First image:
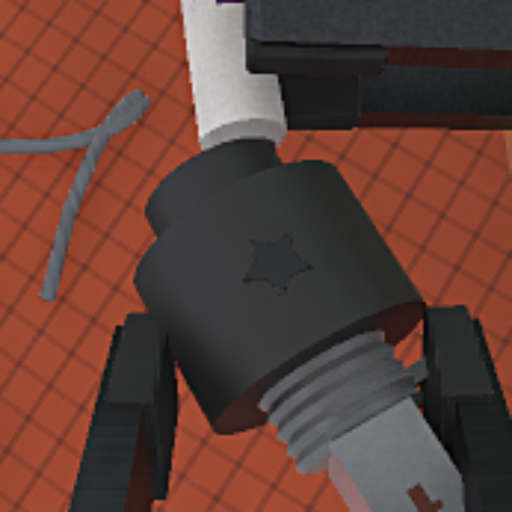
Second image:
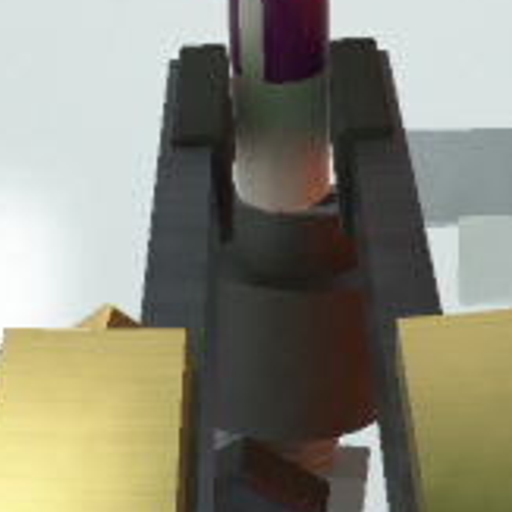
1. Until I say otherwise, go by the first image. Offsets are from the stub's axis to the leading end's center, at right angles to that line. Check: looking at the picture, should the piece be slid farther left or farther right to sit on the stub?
Farther right

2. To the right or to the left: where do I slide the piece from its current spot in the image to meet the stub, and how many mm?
To the right, 6.1 mm

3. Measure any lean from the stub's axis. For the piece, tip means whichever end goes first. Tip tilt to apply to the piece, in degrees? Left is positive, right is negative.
-20.1°

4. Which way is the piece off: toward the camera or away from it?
Away from the camera, 0.9 mm.

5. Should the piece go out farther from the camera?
No

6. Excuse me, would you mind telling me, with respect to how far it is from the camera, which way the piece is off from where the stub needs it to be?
Too far from the camera

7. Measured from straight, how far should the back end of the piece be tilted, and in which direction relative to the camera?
2.9°, away from the camera

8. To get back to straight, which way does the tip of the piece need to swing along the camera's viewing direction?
Toward the camera
